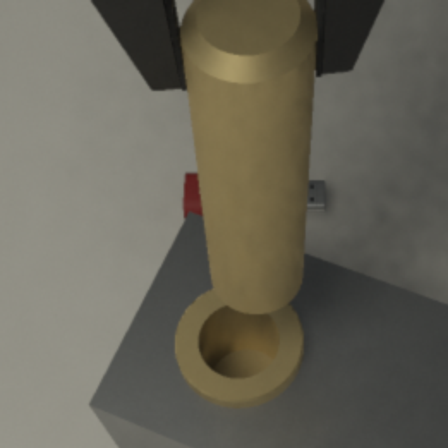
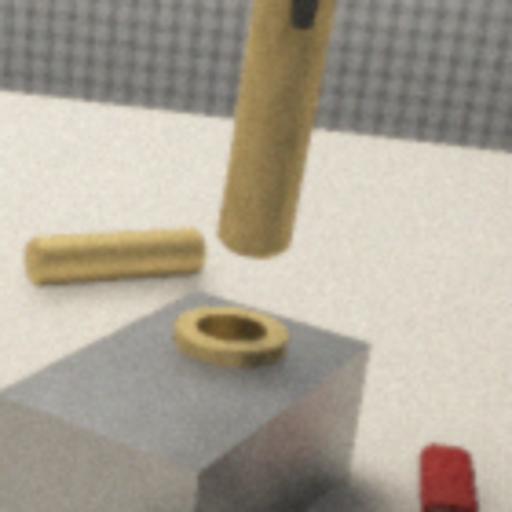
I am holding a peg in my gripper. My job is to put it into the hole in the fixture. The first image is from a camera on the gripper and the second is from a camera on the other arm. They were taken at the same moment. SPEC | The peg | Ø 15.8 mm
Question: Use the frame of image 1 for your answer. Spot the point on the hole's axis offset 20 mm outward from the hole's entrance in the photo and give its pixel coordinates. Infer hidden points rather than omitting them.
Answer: (230, 294)
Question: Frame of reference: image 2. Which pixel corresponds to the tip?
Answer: (251, 248)
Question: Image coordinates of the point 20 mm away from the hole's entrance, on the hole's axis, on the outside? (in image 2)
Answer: (241, 242)
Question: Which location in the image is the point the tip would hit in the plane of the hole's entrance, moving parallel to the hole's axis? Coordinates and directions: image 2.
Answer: (241, 337)
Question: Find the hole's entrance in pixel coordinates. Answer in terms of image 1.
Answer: (238, 340)
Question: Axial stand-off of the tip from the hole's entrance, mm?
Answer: 20.5 mm
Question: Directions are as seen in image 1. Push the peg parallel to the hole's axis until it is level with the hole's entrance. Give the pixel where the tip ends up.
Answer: (262, 327)
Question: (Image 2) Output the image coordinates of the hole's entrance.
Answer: (231, 327)
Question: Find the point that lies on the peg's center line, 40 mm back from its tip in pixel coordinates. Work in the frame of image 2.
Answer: (284, 59)
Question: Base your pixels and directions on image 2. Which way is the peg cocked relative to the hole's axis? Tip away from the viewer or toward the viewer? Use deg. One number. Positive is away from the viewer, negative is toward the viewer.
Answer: 2
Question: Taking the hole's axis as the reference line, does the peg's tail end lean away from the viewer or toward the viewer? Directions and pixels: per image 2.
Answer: Toward
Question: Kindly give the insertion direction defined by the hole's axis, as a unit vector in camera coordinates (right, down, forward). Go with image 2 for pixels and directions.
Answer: [-0.08, 0.92, 0.39]
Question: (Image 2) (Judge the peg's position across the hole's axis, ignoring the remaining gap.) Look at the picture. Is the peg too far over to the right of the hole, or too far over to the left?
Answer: right
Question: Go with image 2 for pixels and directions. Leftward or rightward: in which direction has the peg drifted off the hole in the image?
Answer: Rightward
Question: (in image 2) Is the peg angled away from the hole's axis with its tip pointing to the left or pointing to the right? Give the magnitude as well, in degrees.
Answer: Left, 3°
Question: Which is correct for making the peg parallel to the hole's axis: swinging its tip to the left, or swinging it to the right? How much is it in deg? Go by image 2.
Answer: Right, 3°
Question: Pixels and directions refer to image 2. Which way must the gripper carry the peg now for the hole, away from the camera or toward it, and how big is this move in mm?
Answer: Away from the camera, 4.7 mm.
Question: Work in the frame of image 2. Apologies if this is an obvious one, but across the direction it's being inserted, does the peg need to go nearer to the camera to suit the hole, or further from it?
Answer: further
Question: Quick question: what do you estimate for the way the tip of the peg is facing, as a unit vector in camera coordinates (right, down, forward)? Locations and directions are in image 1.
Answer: [0.05, 0.36, 0.93]
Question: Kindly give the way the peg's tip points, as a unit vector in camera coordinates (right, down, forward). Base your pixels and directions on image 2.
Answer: [-0.13, 0.90, 0.43]
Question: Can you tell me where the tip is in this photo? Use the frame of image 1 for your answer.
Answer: (257, 279)
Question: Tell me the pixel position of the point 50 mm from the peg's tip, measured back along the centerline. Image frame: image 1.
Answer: (250, 69)
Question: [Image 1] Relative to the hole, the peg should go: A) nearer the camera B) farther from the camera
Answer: A
